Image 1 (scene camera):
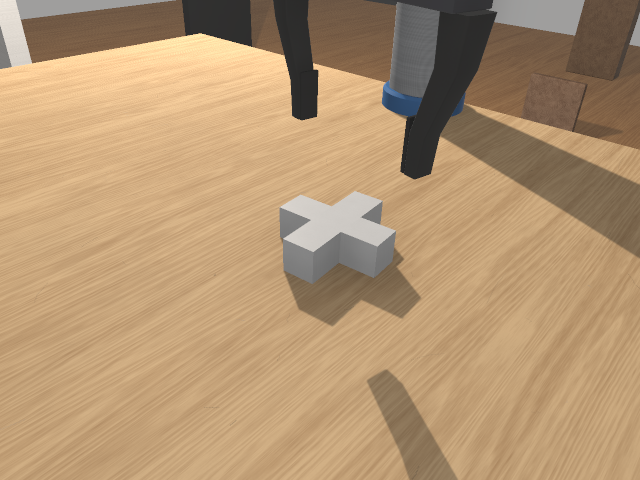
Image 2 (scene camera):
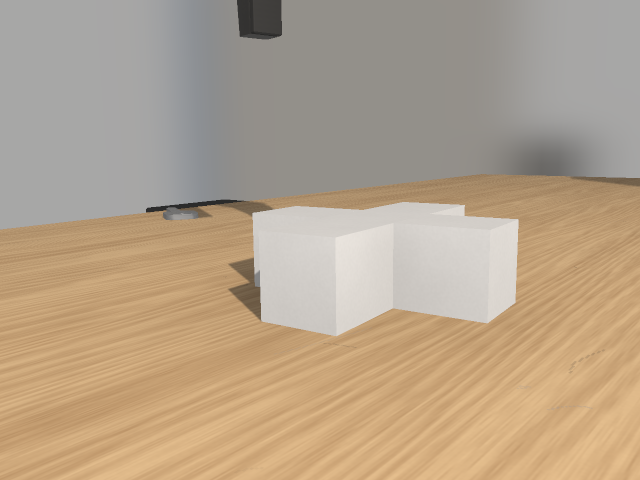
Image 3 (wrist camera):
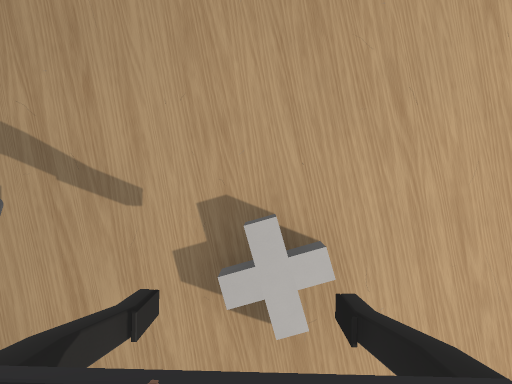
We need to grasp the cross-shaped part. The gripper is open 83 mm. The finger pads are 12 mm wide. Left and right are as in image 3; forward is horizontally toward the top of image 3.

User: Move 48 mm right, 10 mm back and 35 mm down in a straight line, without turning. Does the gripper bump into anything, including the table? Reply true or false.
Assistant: false
